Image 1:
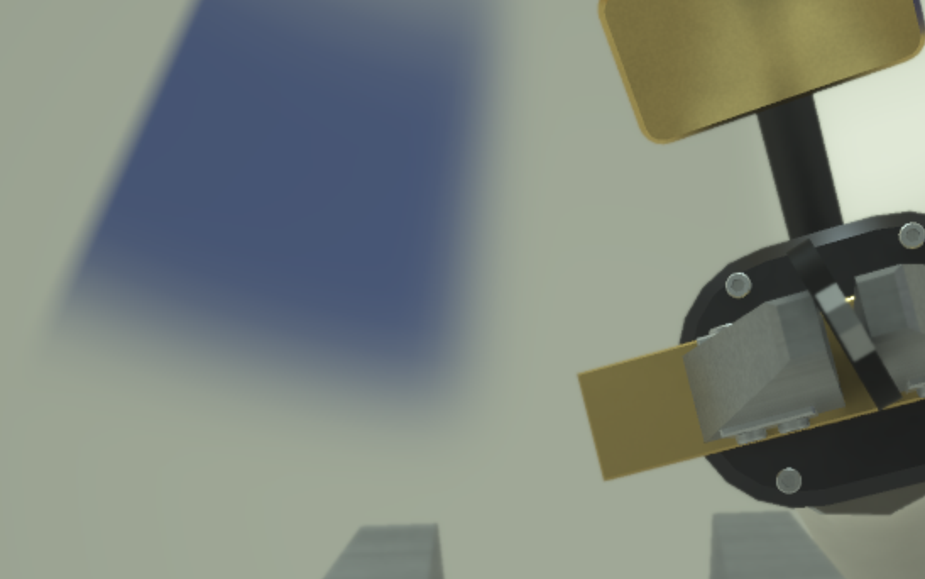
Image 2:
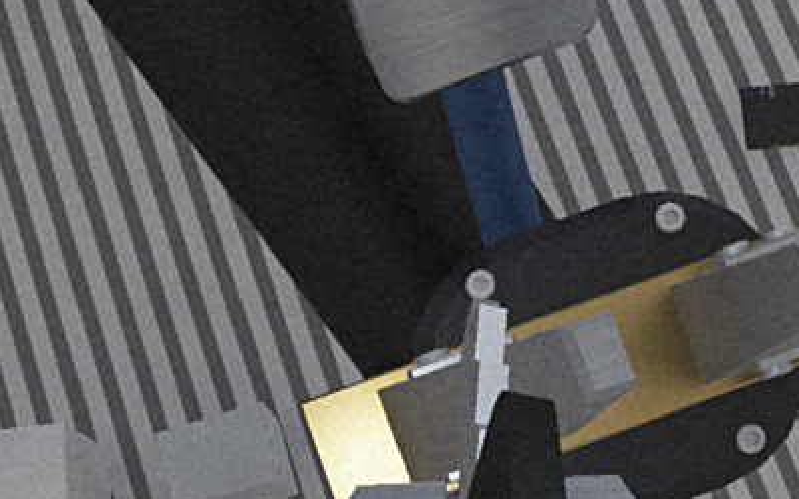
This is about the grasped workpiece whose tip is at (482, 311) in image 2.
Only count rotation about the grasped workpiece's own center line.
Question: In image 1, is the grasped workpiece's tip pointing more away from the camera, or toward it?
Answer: toward

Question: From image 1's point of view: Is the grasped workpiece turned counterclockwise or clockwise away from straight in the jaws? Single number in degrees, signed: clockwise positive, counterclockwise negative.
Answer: -15
